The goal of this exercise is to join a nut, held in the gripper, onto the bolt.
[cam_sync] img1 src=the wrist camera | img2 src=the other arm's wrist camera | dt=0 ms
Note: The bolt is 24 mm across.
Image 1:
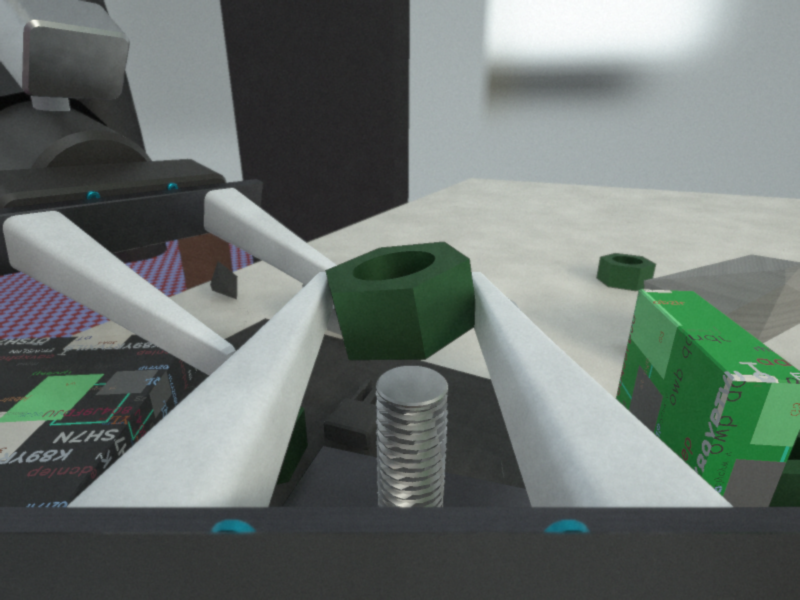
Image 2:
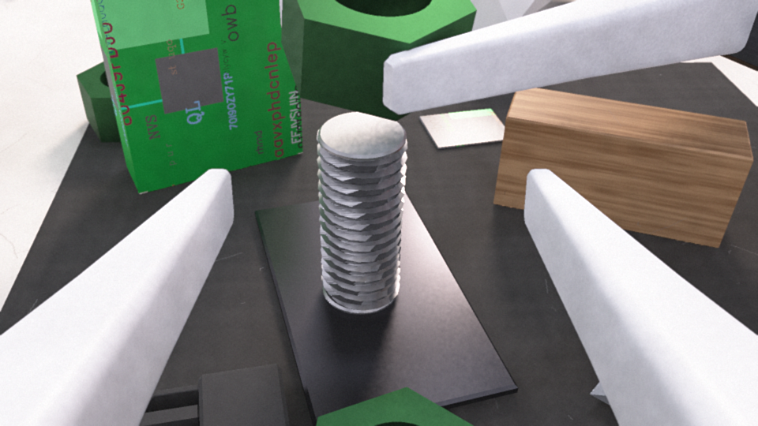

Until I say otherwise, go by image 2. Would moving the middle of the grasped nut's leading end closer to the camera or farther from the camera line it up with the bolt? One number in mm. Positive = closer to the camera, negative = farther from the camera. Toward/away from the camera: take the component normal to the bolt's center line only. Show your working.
Image 2: bottom at (368, 64), bolt at (362, 132)
Image 1: bottom at (405, 327), bolt at (412, 383)
Let g be the gap along the axis, d the offset away from image 2's camera, and s the offset to the right in image 2
s ≈ 1.4 mm
In image 2 it looks 16.3 mm out along the axis: 0.86 g + 0.51 d = 16.3
In image 1 it looks -2.1 mm across the axis (right is positive): 0.85 d - 0.52 s = -2.1
Solving: g = 19.9 mm, d = -1.6 mm
Answer: -1.6
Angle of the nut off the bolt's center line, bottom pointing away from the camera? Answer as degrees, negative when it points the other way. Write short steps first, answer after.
If it were straight, the nut would be seen about 65° from end-on
It's seen about 56° from end-on
Its top leans 65 - 56 = 9° closer to the camera, so its bottom points farther from the camera
Answer: 9
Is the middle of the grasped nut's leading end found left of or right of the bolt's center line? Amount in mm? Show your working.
Bottom at (368, 64), bolt at (362, 132)
Gap along the axis ≈ 19.9 mm
Pushed straight on, it lands at (367, 135)
Its miss has a component of 5.5 px right
Scale that way ≈ 3.87 px/mm
Offset = 5.5 / 3.87 = 1.4 mm
Answer: right, 1.4 mm
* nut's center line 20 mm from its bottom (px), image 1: (393, 266)
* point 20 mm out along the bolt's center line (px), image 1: (412, 326)
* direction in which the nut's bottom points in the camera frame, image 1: [0.18, 0.91, 0.37]
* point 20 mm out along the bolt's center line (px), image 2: (363, 61)
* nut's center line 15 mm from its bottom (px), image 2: (376, 9)
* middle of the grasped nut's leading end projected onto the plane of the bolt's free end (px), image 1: (405, 383)
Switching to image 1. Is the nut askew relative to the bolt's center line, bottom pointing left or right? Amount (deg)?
right, 10 degrees
